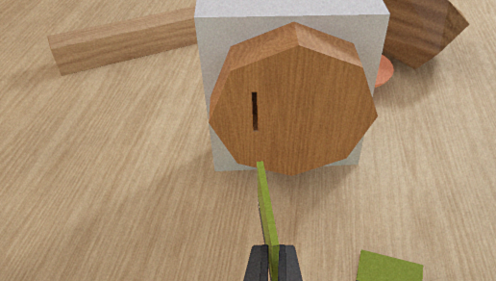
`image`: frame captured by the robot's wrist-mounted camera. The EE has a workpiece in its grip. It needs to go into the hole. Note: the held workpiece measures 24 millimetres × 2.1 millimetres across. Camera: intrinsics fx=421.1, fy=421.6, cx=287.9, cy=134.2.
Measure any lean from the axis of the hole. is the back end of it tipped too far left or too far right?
right
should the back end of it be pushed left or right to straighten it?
left
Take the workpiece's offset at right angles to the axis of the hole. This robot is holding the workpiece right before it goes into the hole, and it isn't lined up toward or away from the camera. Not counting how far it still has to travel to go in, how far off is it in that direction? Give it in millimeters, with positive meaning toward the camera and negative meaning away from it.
+18.8 mm
